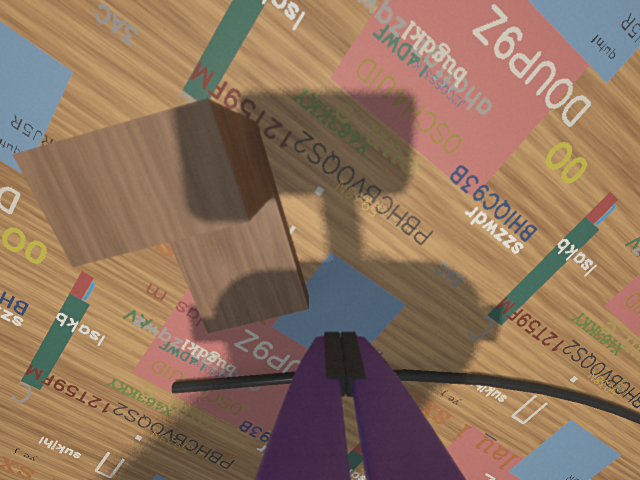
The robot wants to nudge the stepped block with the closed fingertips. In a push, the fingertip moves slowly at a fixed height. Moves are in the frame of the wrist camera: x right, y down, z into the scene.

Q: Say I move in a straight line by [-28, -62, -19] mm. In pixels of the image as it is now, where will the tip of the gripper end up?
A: [256, 167]

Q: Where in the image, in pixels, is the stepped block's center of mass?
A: [205, 207]

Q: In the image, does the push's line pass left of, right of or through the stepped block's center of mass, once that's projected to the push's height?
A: Right of it

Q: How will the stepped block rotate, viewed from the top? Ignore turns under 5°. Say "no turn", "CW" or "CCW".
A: CCW

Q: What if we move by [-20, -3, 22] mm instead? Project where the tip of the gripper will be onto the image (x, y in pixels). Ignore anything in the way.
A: [293, 317]
